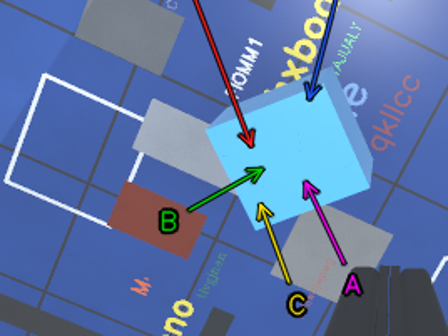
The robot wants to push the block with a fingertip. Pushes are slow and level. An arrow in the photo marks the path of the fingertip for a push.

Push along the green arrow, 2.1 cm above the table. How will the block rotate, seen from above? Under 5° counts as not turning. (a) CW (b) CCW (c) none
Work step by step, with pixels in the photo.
The push goes from (189, 210) to (261, 169).
In the photo, it goes mostly right.
The center of mass is at (295, 145). Projected to the push's height, it's at (291, 152).
The push's line passes through the center of mass.
Pushing right, through the center of mass, slides it with almost no turn.
Answer: c
